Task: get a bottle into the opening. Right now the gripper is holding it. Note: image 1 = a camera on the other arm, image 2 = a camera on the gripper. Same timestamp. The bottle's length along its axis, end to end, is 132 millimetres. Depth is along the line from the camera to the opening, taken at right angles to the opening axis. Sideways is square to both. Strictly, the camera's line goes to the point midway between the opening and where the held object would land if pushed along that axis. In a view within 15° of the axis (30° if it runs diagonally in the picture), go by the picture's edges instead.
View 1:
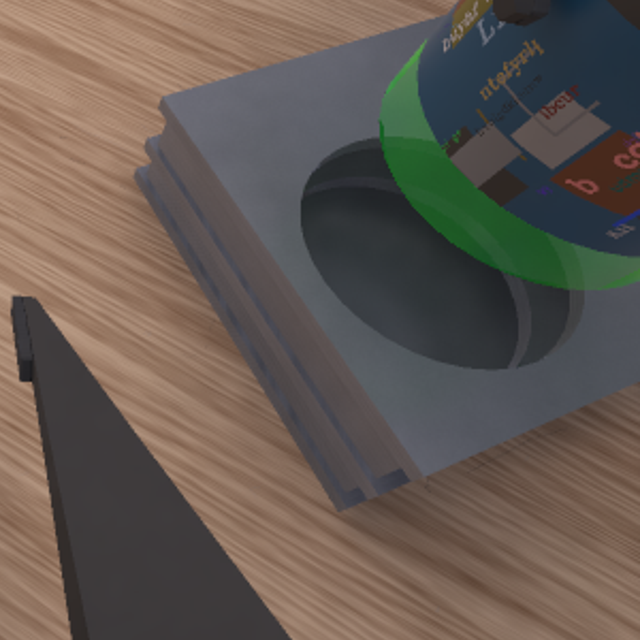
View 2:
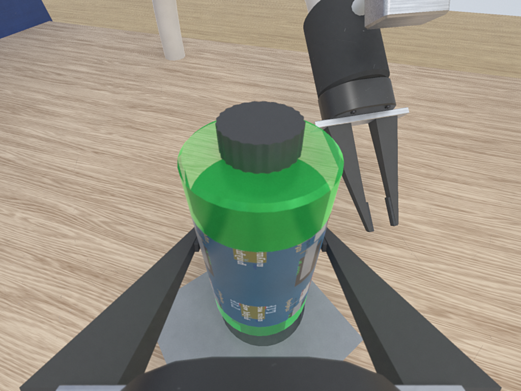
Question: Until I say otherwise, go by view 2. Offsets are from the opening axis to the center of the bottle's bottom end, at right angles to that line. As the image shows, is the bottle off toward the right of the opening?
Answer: No

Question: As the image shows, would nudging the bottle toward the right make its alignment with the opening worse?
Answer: No

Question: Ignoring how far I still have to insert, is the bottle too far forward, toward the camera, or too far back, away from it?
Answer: It's too far forward.

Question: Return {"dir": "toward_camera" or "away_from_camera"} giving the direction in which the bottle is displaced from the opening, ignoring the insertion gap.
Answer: {"dir": "toward_camera"}

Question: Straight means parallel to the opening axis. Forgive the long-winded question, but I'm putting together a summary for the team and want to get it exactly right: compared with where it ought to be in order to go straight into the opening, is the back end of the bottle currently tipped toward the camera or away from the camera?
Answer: Away

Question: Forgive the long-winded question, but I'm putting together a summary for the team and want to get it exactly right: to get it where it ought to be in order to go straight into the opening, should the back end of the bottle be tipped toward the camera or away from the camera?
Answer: Toward
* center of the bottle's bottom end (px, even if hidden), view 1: (524, 158)
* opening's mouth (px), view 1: (437, 241)
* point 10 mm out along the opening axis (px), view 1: (460, 221)
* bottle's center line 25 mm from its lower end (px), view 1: (611, 91)
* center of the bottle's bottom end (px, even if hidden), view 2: (260, 287)
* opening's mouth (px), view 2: (262, 297)
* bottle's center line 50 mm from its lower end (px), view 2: (260, 248)
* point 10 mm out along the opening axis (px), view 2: (262, 293)
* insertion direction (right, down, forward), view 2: [0.00, 0.65, 0.76]
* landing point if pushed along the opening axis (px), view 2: (260, 301)
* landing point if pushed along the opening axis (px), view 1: (443, 232)

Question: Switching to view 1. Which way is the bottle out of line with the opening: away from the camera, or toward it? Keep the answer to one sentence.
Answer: It is out of line away from the camera.

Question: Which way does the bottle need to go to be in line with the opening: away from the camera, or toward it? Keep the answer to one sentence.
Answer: It needs to go toward the camera.

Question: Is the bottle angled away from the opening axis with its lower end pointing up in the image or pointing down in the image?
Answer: up

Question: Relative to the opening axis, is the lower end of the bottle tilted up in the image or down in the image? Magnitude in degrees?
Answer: up, 3°
